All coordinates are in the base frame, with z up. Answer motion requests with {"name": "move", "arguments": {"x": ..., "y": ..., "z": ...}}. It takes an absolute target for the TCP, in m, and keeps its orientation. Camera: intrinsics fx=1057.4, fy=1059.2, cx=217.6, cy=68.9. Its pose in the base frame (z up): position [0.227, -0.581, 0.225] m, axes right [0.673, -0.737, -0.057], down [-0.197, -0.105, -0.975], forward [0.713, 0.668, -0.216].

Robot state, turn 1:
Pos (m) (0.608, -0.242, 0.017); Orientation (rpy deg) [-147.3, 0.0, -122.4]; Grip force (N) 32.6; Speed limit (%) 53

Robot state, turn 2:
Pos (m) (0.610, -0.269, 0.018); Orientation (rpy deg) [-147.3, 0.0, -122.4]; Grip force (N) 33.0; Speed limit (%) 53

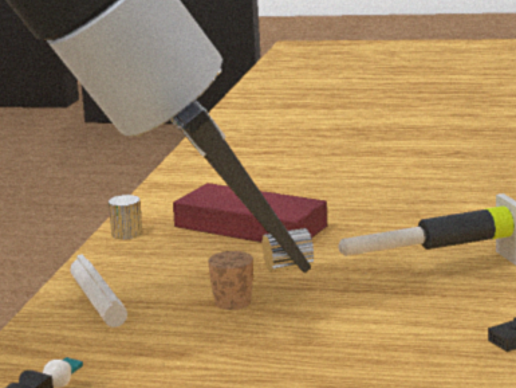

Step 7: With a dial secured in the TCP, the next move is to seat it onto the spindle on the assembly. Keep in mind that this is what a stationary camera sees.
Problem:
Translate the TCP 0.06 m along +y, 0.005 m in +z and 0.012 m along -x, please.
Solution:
{"name": "move", "arguments": {"x": 0.598, "y": -0.209, "z": 0.023}}
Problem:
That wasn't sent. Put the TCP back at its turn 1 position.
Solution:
{"name": "move", "arguments": {"x": 0.608, "y": -0.242, "z": 0.017}}
